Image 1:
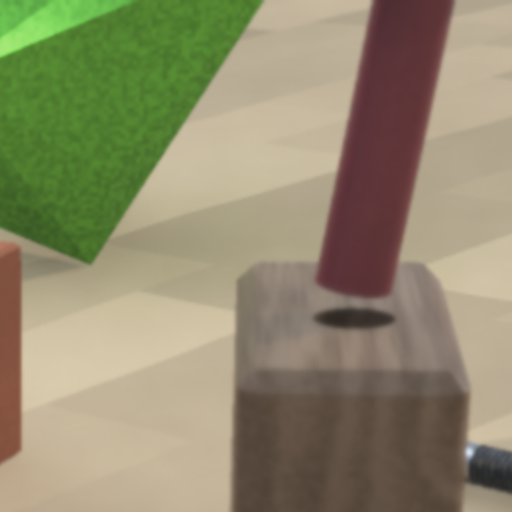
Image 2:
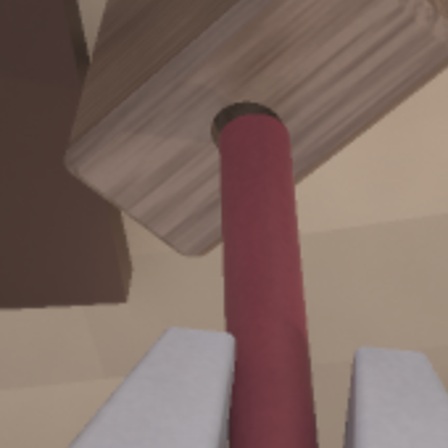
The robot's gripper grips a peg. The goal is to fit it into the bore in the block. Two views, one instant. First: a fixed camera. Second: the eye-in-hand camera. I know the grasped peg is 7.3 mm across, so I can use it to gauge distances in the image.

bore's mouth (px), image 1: [354, 318]
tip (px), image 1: [353, 285]
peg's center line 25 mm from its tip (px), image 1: [408, 23]
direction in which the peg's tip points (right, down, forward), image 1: [-0.09, 0.90, 0.42]
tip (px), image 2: [254, 139]
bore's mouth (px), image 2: [247, 131]
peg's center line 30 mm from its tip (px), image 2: [270, 391]
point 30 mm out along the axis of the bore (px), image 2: [230, 344]
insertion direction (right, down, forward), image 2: [0.04, -0.50, 0.87]
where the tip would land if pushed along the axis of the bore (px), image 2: [255, 123]
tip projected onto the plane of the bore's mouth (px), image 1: [351, 314]

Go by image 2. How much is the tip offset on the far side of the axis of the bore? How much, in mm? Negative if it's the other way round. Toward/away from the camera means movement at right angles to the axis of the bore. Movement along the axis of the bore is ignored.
-1

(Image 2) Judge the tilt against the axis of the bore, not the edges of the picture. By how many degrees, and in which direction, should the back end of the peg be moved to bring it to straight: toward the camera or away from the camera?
7°, toward the camera

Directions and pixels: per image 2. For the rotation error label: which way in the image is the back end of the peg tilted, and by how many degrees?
Right, 5°

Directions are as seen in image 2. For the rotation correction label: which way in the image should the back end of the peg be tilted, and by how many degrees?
Left, 5°
